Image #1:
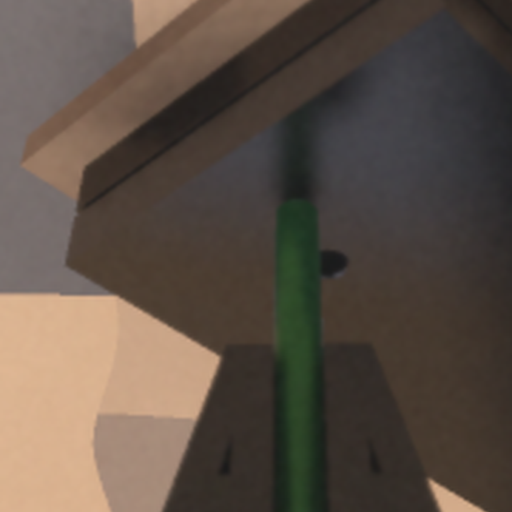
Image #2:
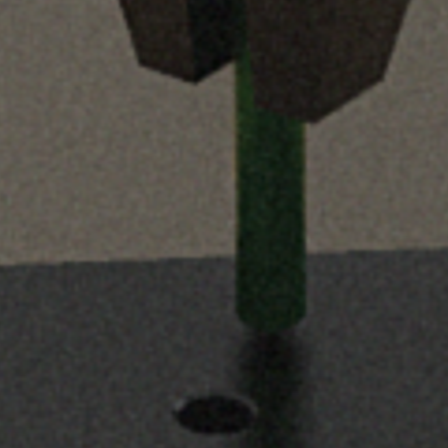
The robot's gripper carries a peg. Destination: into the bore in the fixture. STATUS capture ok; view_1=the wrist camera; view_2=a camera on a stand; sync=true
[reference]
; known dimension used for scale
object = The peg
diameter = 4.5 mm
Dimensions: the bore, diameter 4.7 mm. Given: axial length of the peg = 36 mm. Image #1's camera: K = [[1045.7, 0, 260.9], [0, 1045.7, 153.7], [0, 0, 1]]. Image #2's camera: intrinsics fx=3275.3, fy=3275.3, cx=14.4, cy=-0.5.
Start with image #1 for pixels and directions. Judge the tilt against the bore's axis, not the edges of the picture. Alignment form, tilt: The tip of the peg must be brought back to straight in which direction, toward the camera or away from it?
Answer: The tip must be brought back 2° away from the camera.

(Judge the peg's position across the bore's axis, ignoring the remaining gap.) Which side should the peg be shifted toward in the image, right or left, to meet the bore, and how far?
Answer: Right, 3 mm

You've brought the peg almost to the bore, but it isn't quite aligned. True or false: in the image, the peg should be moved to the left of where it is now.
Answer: False

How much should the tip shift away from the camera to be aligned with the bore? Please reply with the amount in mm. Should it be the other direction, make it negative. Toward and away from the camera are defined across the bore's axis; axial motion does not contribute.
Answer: 10

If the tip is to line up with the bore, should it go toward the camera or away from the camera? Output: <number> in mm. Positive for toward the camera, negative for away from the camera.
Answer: -10

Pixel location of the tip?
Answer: [296, 209]

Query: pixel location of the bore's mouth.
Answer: [326, 264]

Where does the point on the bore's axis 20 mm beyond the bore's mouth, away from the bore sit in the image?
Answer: [331, 426]

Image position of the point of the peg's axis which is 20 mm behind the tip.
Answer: [299, 379]

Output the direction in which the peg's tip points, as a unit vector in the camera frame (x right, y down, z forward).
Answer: [0.01, -0.73, 0.68]

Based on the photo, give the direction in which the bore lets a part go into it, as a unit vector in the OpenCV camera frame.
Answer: [0.02, -0.71, 0.70]

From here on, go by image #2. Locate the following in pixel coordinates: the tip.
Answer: [271, 320]

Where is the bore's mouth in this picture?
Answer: [215, 412]

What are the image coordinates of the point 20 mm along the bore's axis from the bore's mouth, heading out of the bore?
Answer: [214, 116]

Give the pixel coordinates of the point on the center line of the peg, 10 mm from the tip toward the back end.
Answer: [270, 181]

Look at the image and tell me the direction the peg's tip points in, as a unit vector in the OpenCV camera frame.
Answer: [0.04, 0.90, 0.43]

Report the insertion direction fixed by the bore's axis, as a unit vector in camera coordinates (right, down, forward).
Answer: [0.03, 0.91, 0.41]

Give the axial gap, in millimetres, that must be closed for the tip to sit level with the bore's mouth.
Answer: 1 mm

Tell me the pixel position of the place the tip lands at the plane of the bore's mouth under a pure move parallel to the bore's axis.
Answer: [271, 330]

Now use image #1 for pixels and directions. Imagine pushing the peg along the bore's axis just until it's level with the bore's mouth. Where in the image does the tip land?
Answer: [296, 203]
